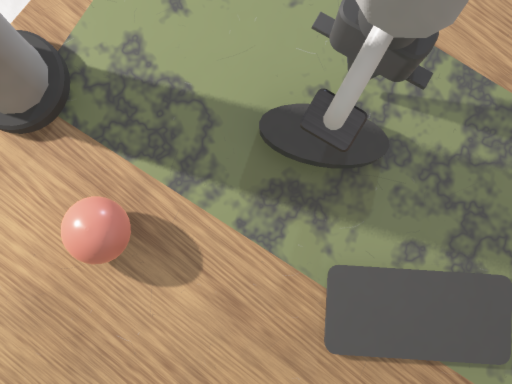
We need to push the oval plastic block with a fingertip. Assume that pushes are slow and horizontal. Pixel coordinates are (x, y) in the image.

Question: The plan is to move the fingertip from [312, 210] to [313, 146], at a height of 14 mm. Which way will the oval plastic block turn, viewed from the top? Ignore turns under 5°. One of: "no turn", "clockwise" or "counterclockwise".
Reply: clockwise
